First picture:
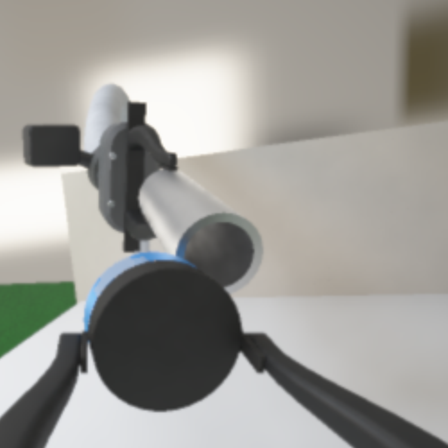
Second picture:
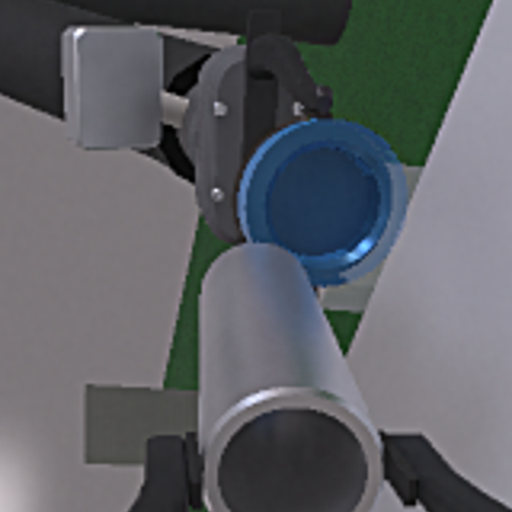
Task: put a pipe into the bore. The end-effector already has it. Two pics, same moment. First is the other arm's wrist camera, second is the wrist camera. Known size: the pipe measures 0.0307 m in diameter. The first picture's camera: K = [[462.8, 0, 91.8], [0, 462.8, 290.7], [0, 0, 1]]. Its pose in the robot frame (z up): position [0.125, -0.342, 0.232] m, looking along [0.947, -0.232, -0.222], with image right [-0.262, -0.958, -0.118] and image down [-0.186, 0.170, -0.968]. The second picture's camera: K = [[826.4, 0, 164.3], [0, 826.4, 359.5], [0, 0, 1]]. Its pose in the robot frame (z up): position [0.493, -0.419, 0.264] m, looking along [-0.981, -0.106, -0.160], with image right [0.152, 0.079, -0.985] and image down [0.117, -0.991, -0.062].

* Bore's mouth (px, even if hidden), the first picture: (149, 317)
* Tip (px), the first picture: (218, 256)
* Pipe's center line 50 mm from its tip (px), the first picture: (187, 220)
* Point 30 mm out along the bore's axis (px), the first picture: (132, 293)
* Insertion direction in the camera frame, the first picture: [0.12, 0.27, -0.96]
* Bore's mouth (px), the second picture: (327, 205)
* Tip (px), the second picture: (255, 296)
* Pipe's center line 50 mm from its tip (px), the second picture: (268, 358)
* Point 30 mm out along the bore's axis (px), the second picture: (359, 216)
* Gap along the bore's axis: 2.9 mm
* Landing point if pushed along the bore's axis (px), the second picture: (253, 294)
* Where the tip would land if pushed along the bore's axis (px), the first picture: (222, 258)
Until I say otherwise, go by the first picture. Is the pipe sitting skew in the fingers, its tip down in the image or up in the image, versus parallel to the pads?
Down
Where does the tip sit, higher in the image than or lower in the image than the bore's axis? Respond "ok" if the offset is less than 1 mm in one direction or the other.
Higher
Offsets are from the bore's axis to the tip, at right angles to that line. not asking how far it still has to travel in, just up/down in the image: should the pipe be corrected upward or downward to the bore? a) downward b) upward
a
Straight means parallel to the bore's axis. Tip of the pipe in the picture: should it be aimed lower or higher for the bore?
higher
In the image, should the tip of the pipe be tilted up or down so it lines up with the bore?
up
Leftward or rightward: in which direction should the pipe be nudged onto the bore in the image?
Leftward
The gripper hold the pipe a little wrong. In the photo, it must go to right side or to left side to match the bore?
Left side
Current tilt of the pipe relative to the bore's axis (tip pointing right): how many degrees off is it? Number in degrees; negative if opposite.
-5.2
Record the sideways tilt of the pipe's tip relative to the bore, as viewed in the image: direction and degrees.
Left, 5.2°
